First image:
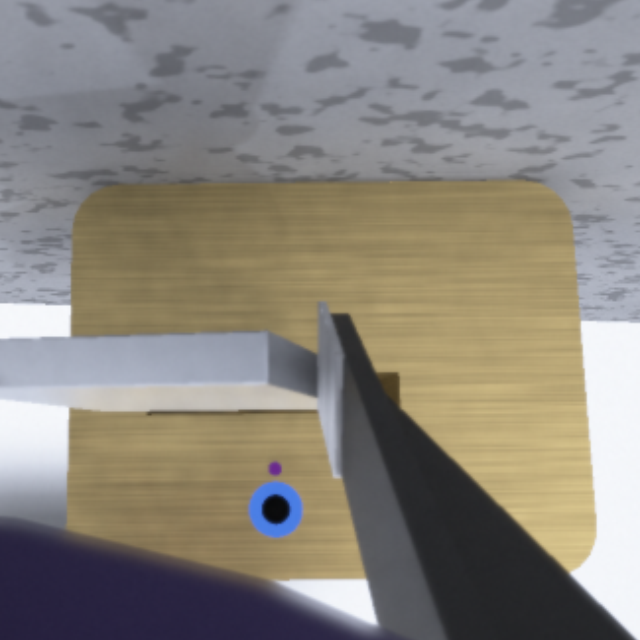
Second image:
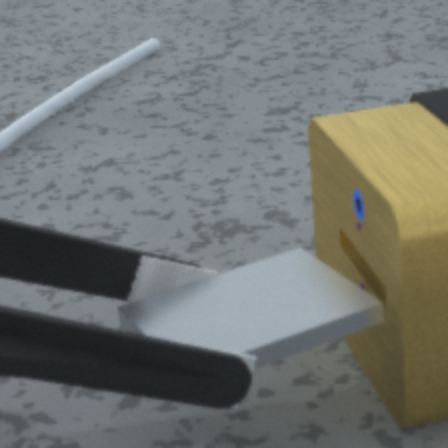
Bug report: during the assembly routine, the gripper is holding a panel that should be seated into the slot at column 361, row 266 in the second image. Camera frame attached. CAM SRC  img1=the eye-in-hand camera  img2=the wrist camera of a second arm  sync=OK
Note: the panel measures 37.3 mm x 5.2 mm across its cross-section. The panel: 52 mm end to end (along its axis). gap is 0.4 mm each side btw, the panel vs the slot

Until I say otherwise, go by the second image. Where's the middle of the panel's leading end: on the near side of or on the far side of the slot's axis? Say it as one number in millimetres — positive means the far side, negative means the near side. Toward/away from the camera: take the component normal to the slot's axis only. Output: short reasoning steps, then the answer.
Leading end at [340, 282], slot at [361, 266]
Gap along the axis ≈ 7.7 mm
Pushed straight in, it lands at [370, 277]
Its miss has a component of 6.6 px to the near side
Scale that way ≈ 1.03 px/mm
Offset = 6.6 / 1.03 = 6.4 mm
Answer: -6.4
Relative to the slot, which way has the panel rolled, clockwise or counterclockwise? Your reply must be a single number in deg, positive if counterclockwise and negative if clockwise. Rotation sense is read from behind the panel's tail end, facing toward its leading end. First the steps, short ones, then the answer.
Across its leading end, its midline runs from [340, 273] to [341, 291]
Matched to the slot, that would run from [340, 273] to [341, 292]
So it's rolled about 1° clockwise
Answer: -1
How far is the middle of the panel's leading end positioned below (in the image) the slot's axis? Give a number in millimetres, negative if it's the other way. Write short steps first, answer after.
Leading end at [340, 282], slot at [361, 266]
Gap along the axis ≈ 7.7 mm
Pushed straight in, it lands at [370, 277]
Its miss has a component of 12.8 px toward the bottom of the picture
Scale that way ≈ 3.99 px/mm
Offset = 12.8 / 3.99 = 3.2 mm
Answer: +3.2
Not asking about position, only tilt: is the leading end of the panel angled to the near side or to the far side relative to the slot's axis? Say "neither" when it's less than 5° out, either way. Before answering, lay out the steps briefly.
If it were straight, the panel would be seen about 76° from end-on
It's seen about 63° from end-on
Its tail end leans 76 - 63 = 13° to the near side, so its leading end points to the far side
Answer: Far side
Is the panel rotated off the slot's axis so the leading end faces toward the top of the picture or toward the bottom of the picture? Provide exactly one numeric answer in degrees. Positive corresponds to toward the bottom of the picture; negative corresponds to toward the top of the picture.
-8
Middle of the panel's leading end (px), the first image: [226, 392]
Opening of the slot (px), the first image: [273, 393]
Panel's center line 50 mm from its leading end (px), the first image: [94, 363]
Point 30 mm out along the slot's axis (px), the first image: [284, 381]
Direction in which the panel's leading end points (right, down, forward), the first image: [0.27, 0.22, 0.94]
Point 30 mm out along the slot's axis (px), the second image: [246, 285]
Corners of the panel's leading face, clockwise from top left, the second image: [301, 247], [383, 302], [384, 321], [302, 265]
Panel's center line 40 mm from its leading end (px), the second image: [196, 332]
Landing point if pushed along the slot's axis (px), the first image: [225, 394]
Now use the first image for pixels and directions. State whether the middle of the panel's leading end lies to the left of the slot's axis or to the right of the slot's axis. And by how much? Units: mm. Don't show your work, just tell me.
Left, 7.2 mm
